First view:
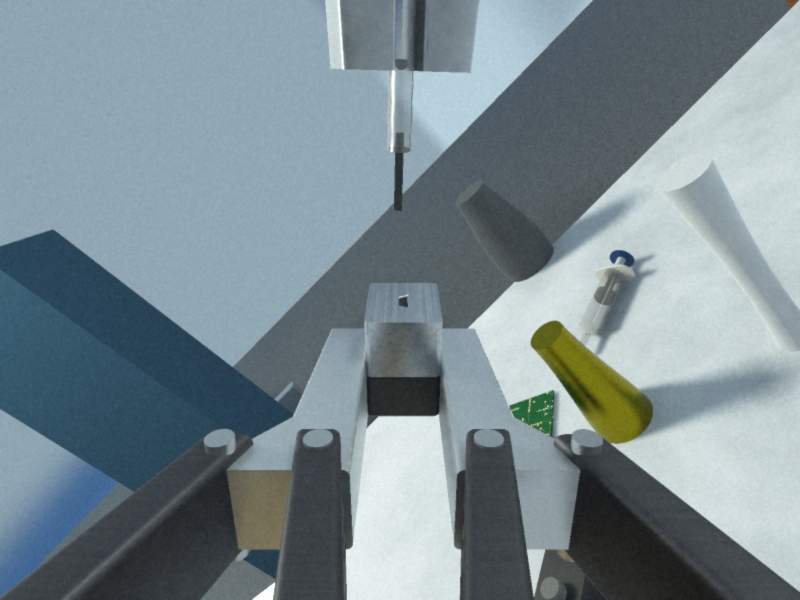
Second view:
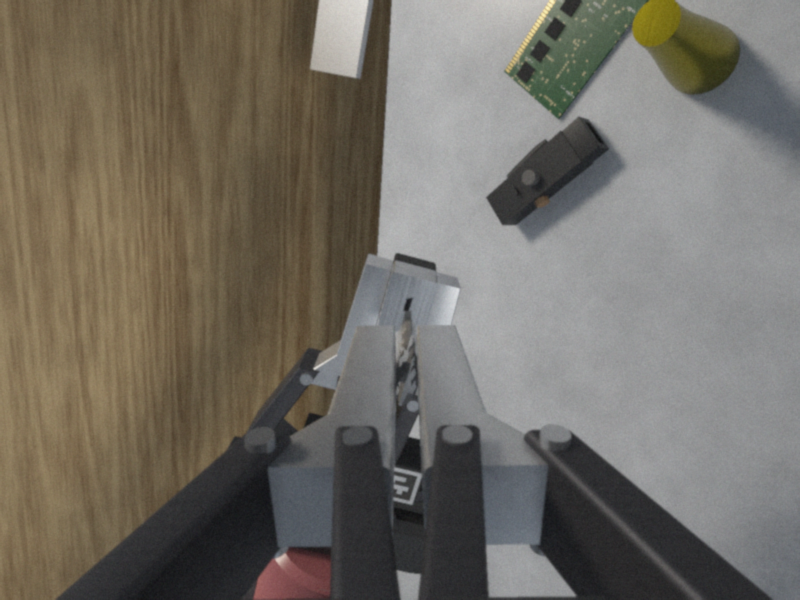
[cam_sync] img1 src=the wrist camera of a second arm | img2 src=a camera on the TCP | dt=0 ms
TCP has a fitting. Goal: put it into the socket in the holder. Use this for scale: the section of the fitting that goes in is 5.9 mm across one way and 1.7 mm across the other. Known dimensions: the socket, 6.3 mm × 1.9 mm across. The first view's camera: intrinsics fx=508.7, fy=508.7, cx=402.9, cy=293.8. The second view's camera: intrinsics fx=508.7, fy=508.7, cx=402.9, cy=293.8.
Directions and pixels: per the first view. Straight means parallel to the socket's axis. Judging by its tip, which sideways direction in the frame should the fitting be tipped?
Right
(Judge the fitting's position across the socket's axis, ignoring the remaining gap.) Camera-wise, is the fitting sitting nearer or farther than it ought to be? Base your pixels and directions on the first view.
farther
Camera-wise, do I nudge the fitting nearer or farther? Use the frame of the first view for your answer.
nearer
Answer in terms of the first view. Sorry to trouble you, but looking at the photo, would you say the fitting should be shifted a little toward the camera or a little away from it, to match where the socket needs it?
toward
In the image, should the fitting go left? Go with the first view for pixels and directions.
No
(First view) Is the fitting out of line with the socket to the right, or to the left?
left
